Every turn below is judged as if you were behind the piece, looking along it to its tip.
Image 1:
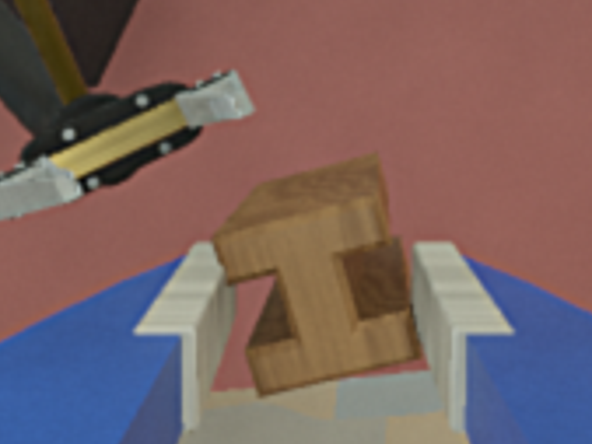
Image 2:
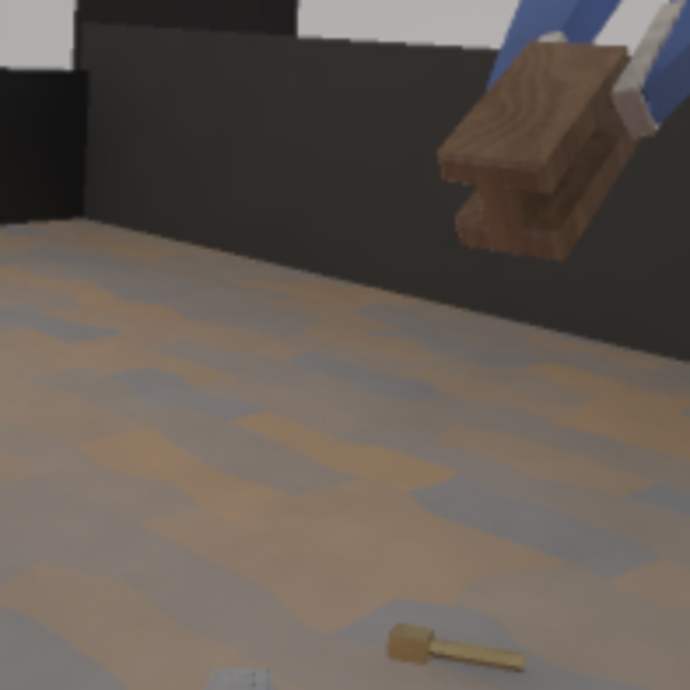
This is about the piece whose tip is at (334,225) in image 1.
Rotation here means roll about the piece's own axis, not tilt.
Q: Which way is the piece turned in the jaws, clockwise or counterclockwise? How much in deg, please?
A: 16° counterclockwise
